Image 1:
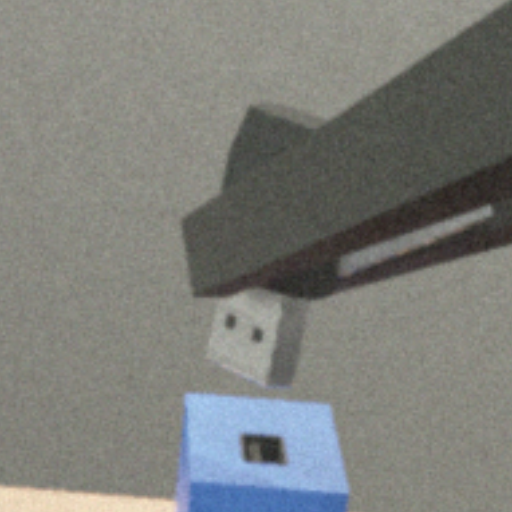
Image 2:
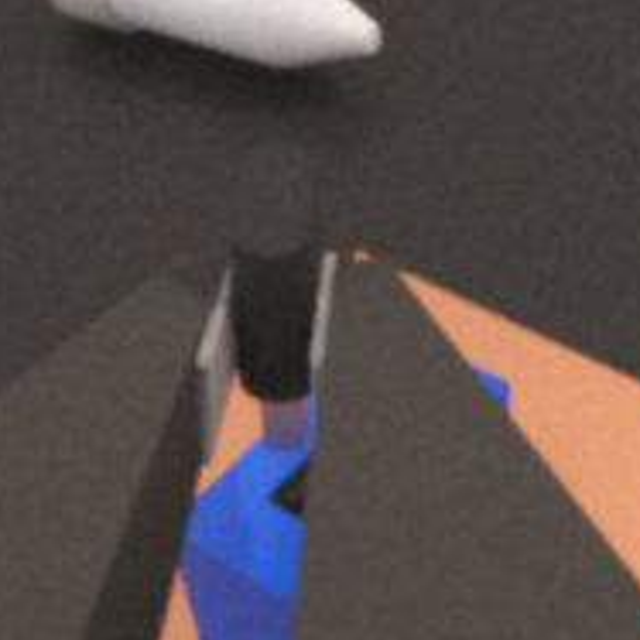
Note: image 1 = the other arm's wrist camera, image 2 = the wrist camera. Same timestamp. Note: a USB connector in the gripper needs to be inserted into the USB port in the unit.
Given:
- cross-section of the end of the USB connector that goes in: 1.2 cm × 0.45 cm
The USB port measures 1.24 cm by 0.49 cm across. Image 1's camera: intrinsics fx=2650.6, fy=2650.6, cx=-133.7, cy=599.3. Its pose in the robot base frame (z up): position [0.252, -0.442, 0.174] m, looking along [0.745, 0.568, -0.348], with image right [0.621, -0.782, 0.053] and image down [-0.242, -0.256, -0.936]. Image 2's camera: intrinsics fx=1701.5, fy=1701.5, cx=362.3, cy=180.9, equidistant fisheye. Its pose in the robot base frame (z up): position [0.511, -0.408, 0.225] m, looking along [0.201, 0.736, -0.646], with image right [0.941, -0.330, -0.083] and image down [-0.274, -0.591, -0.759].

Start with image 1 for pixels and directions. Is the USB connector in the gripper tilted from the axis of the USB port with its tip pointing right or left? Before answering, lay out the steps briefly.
Tip at [248, 372]
30 mm back along its center line: [299, 134]
If it were straight, that would be at [274, 131]
The difference has a component of 24.7 px right
At about 8.4 px/mm, that's 24.7 / 8.4 = 2.9 mm
Its top leans asin(2.9 / 30) = 6° that way, so its tip points left
Final answer: left
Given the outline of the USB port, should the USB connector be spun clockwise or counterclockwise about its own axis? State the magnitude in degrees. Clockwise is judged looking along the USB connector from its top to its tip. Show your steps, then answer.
Across its tip, its midline runs from [234, 372] to [262, 372]
Matched to the USB port, that would run from [230, 369] to [266, 375]
So it's rolled about 37° counterclockwise
Final answer: clockwise, 37°
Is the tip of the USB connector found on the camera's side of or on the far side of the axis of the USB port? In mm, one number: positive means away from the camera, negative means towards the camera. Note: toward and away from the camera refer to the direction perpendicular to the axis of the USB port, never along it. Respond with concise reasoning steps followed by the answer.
Image 1: tip at [248, 372], USB port at [263, 449]
Image 2: tip at [286, 408], USB port at [321, 473]
Let g be the gap along the axis, d the offset away from image 1's camera, and s the offset to the right in image 1
s ≈ -2.8 mm
In image 1 it looks 9.3 mm out along the axis: 0.96 g + 0.28 d = 9.3
In image 2 it looks -2.7 mm across the axis (right is positive): 0.76 d + 0.65 s = -2.7
Solving: g = 10.0 mm, d = -1.2 mm
Final answer: -1.2
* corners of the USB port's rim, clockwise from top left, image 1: [242, 433], [280, 436], [285, 465], [245, 461]
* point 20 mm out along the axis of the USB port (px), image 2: [302, 350]
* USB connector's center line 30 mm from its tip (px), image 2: [275, 212]
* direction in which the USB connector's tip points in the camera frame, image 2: [0.00, 0.72, 0.69]
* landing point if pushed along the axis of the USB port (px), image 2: [296, 467]
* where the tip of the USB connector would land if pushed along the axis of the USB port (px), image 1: [240, 449]
